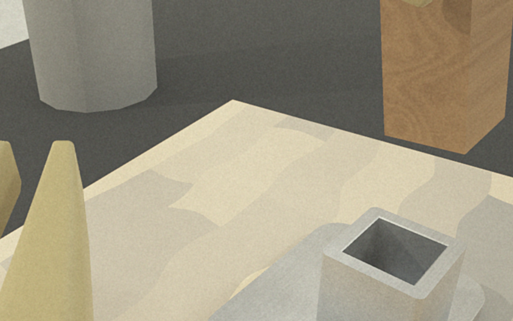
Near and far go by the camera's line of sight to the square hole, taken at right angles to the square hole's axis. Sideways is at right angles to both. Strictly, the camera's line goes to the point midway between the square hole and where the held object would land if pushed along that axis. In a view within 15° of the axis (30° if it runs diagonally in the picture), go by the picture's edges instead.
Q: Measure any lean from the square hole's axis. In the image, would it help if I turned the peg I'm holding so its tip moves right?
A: No

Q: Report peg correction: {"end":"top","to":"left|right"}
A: {"end":"top","to":"right"}

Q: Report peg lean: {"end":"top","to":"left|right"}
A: {"end":"top","to":"left"}

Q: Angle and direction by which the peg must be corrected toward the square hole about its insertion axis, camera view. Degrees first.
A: 4° counterclockwise

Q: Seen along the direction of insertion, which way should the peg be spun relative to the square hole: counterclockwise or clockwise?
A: It should be spun counterclockwise.

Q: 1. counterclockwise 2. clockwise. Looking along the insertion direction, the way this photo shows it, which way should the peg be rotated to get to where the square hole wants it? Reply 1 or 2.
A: 1

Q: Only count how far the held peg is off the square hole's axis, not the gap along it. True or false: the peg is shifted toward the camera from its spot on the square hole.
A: True

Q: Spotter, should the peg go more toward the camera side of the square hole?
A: No

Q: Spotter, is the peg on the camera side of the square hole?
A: Yes

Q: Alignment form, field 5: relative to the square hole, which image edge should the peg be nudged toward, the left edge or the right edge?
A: Left edge

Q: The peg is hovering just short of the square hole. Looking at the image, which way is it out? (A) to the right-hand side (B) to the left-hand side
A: A
